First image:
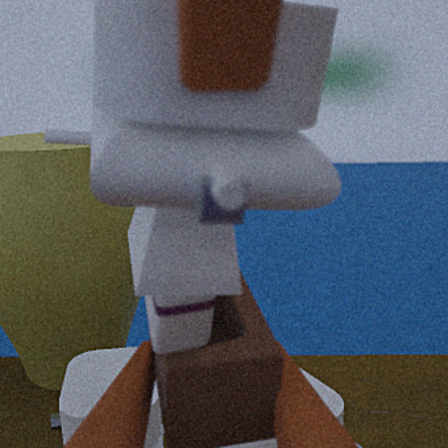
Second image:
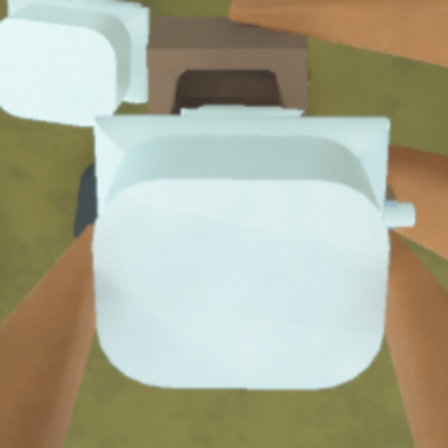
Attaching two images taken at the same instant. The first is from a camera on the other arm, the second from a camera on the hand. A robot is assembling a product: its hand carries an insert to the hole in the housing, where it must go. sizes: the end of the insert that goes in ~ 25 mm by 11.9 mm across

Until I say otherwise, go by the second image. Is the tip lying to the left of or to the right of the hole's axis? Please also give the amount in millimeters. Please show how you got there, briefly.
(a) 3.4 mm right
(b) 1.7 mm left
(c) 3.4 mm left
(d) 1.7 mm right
Tip at [241, 128], hole at [227, 96]
Gap along the axis ≈ 0.7 mm
Pushed straight in, it lands at [241, 127]
Its miss has a component of 14.6 px to the right
Scale that way ≈ 4.3 px/mm
Offset = 14.6 / 4.3 = 3.4 mm
Answer: a

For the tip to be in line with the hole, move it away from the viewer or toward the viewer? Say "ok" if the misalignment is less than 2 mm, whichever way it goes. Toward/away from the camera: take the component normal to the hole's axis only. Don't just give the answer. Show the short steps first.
The second image: tip at [241, 128], hole at [227, 96]
The first image: tip at [174, 317], hole at [207, 307]
Let g be the gap along the axis, d the offset away from the second image's camera, and s the offset to the right in the second image
s ≈ 3.4 mm
In the second image it looks 7.3 mm out along the axis: 0.42 g + 0.91 d - 0.02 s = 7.3
In the first image it looks -2.1 mm out along the axis: 0.82 g - 0.1 d - 0.56 s = -2.1
Solving: g = 0.7 mm, d = 7.8 mm
Answer: toward

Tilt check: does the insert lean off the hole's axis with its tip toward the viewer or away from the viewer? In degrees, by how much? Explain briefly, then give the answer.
If it were straight, the insert would be seen about 27° from end-on
It's seen about 22° from end-on
Its tail end leans 27 - 22 = 5° toward the viewer, so its tip points away from the viewer
Answer: away, 5°
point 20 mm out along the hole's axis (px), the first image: [208, 228]
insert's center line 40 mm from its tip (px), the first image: [191, 137]
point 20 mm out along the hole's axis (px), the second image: [225, 137]
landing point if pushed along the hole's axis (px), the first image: [174, 319]
